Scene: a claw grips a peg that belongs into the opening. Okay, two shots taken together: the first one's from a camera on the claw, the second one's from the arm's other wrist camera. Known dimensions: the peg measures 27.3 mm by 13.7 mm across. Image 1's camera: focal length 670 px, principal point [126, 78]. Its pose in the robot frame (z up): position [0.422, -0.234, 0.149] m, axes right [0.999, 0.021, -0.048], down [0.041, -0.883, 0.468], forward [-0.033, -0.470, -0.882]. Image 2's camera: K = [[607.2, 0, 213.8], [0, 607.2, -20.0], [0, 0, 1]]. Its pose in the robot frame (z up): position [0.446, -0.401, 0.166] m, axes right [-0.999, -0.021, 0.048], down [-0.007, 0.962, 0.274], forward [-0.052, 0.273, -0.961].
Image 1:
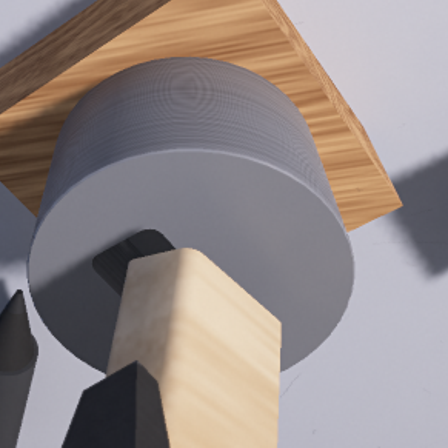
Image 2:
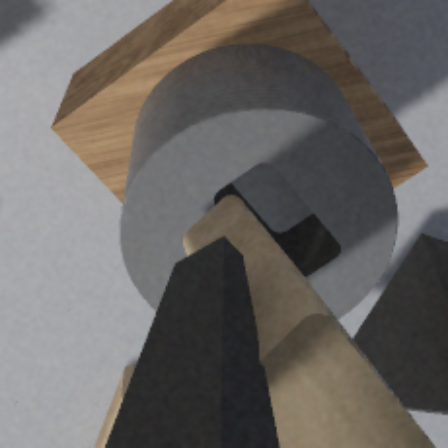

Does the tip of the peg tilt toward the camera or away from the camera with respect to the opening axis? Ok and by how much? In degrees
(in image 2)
Away, 17 degrees
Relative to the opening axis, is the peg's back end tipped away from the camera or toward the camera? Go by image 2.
Toward
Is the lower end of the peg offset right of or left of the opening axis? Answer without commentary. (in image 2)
Left
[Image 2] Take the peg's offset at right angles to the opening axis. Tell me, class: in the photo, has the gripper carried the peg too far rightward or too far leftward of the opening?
It has carried it too far leftward.
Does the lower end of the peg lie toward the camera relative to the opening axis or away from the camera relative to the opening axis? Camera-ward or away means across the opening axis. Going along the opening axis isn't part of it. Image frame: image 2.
Away
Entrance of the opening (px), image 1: [167, 293]
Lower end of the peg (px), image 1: [206, 295]
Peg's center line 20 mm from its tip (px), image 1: [191, 426]
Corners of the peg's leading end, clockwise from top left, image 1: [122, 261], [193, 245], [286, 327], [217, 336]
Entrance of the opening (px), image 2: [278, 225]
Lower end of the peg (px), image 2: [249, 267]
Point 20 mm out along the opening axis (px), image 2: [296, 304]
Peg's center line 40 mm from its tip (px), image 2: [326, 398]
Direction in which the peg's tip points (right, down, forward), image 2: [-0.19, 0.04, 0.98]
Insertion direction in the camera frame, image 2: [-0.05, -0.27, 0.96]
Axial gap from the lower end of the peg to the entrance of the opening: 5.2 mm
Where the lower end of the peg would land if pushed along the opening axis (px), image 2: [246, 248]
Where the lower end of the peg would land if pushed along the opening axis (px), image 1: [204, 272]
